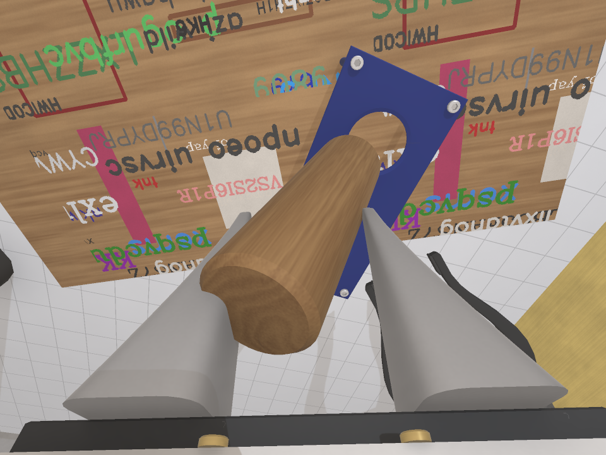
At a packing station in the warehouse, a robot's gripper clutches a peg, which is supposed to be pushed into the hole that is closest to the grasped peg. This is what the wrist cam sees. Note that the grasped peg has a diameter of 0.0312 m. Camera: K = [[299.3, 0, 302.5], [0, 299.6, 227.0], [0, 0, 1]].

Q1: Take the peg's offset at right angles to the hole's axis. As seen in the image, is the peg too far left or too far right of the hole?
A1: Too far left
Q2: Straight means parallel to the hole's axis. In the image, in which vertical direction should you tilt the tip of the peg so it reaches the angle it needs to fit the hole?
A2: Down
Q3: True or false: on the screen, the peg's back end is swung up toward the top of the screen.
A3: False
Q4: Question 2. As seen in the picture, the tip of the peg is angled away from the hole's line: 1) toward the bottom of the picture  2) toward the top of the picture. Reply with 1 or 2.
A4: 2
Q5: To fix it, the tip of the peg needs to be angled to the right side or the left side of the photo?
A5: It needs to be angled to the left side.
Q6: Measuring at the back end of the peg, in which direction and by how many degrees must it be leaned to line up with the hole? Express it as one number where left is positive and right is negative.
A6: -20°
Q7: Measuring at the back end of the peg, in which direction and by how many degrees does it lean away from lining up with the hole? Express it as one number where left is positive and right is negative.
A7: +20°
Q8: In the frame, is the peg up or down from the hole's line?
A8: It's down from the line in the frame.
